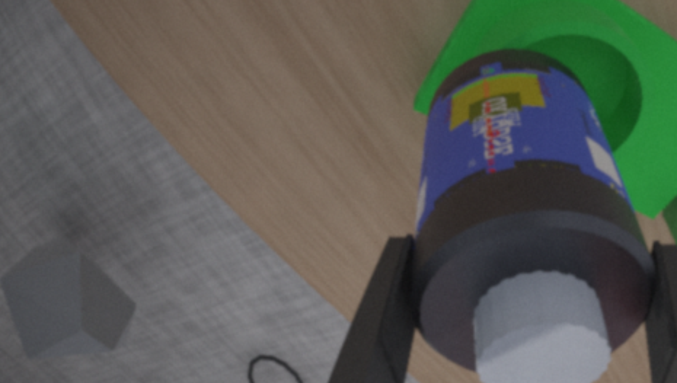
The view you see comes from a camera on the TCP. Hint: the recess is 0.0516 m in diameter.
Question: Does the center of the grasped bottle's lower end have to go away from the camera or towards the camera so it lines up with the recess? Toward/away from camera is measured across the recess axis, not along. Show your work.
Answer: Leading end at [509, 121], recess at [565, 108]
Gap along the axis ≈ 8.1 mm
Pushed straight in, it lands at [507, 109]
Its miss has a component of 15.6 px towards the camera
Scale that way ≈ 2.68 px/mm
Offset = 15.6 / 2.68 = 5.8 mm
Final answer: Away

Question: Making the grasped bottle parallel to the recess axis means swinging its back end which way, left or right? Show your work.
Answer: Leading end at [509, 121]
50 mm back along its center line: [524, 227]
If it were straight, that would be at [531, 226]
The difference has a component of 7.0 px left
At about 4.3 px/mm, that's 7.0 / 4.3 = 1.6 mm
Its back end leans asin(1.6 / 50) = 2° that way, so its leading end points right
Final answer: Right

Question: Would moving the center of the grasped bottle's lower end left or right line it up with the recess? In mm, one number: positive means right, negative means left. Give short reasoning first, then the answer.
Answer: Leading end at [509, 121], recess at [565, 108]
Gap along the axis ≈ 8.1 mm
Pushed straight in, it lands at [507, 109]
Its miss has a component of 56.3 px left
Scale that way ≈ 3.14 px/mm
Offset = 56.3 / 3.14 = 17.9 mm
Final answer: +17.9
